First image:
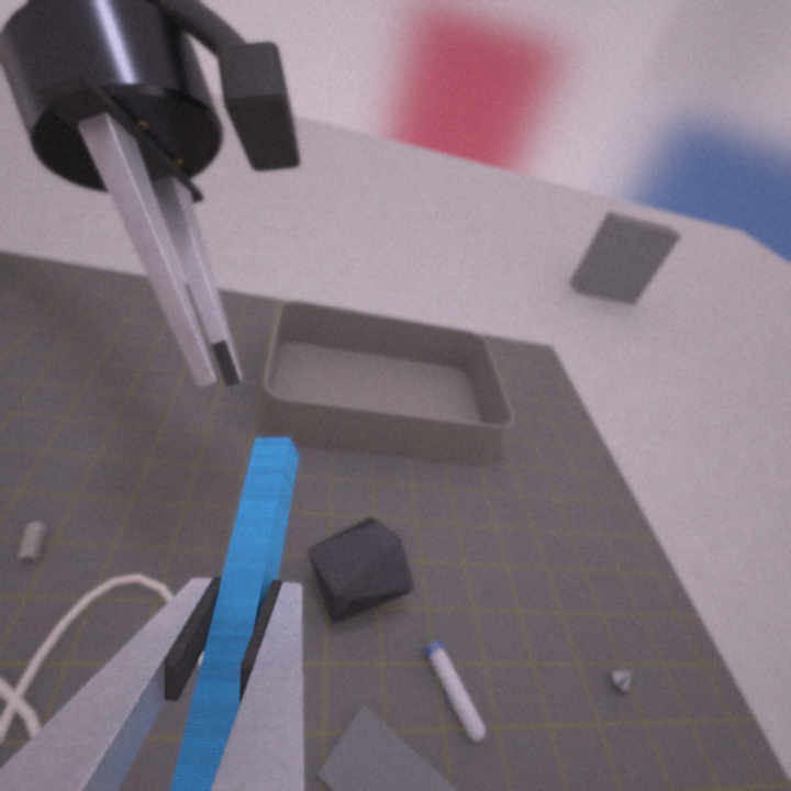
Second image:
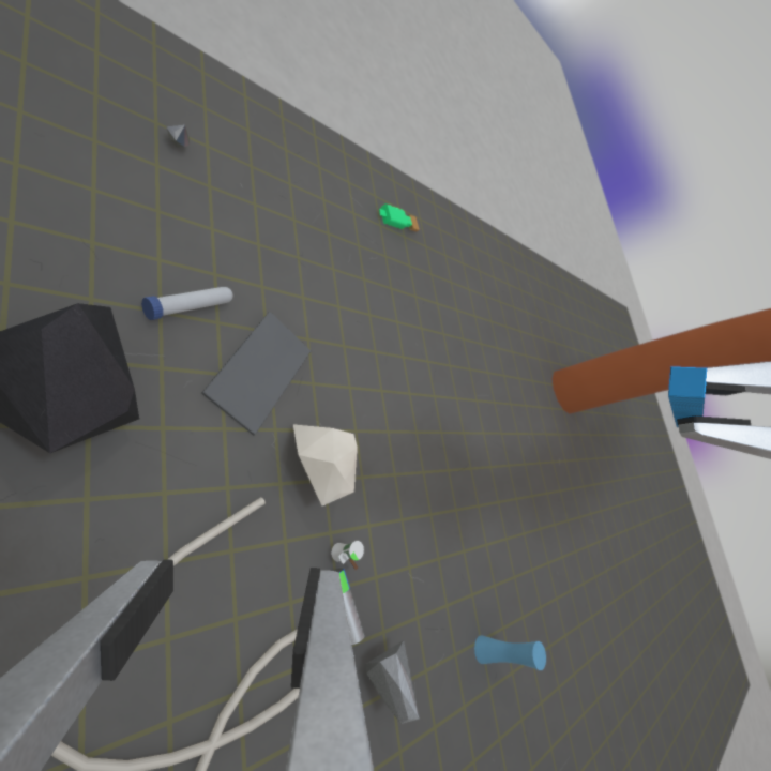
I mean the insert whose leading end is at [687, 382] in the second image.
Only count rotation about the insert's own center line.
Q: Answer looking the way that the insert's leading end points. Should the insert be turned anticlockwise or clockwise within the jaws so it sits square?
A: Clockwise
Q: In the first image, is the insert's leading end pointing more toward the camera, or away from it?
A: Away
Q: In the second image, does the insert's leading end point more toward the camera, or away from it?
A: Toward
